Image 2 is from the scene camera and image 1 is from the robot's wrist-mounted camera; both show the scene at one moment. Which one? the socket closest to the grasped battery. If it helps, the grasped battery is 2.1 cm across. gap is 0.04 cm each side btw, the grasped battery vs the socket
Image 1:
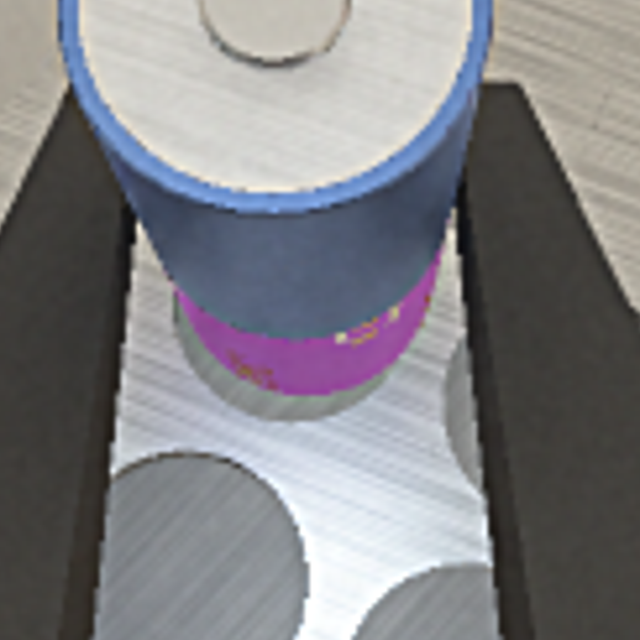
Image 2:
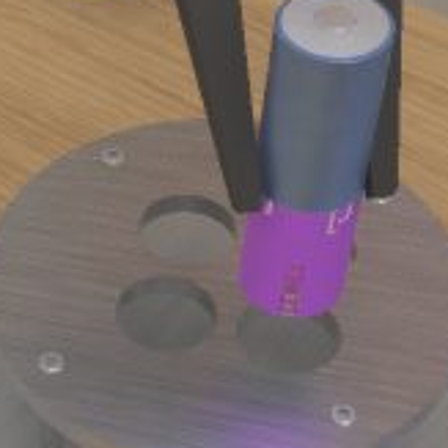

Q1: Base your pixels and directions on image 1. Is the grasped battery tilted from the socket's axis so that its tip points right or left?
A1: Right
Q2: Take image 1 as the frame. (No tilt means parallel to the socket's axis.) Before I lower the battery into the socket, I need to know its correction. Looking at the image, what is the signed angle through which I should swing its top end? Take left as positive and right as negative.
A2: -2°
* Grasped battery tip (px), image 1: (306, 265)
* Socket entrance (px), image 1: (293, 298)
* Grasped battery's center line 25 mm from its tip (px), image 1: (299, 200)
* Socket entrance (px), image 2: (288, 333)
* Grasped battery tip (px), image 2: (290, 280)
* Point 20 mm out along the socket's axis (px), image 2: (297, 270)
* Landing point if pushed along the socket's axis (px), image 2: (283, 334)
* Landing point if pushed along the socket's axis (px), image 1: (305, 299)
